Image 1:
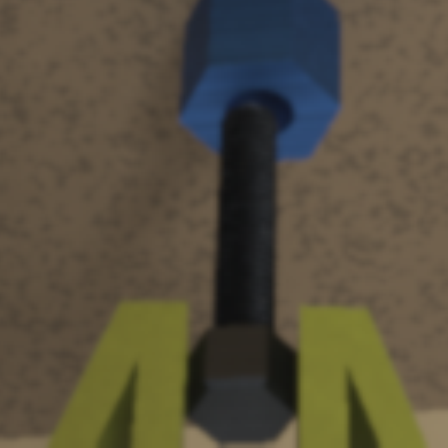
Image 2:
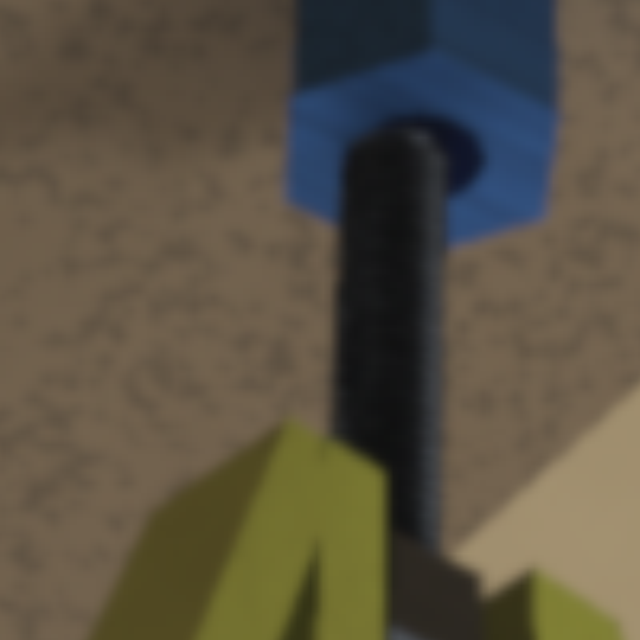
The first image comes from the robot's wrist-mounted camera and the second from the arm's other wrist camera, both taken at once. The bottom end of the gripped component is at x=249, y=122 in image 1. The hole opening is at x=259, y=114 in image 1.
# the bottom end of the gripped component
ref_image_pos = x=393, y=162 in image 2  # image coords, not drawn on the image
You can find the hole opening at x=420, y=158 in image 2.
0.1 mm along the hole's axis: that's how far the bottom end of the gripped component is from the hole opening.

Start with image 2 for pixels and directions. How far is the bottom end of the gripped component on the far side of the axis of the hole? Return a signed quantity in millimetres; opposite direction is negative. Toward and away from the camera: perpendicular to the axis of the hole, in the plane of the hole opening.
0.1
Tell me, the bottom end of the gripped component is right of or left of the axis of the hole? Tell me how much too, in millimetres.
left, 1.0 mm
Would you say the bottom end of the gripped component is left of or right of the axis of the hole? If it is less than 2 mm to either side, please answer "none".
none
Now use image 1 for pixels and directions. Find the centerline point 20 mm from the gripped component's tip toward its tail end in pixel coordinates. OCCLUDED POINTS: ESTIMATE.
x=242, y=378
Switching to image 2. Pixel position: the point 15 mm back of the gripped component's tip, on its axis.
x=383, y=507
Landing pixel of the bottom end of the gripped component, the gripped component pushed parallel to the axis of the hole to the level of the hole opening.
x=393, y=158
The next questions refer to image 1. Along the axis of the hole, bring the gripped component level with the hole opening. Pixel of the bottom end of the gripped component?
x=249, y=120
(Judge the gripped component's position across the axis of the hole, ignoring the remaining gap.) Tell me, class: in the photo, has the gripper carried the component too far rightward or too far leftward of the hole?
It has carried it too far leftward.
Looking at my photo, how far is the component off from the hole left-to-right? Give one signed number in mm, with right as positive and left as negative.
-0.7 mm
